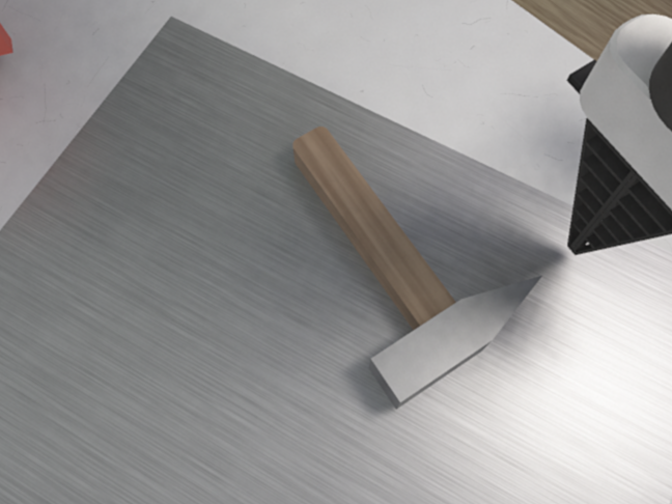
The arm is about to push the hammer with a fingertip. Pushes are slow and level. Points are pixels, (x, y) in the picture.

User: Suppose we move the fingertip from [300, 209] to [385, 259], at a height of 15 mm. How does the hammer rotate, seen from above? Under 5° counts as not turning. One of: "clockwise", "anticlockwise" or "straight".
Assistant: clockwise
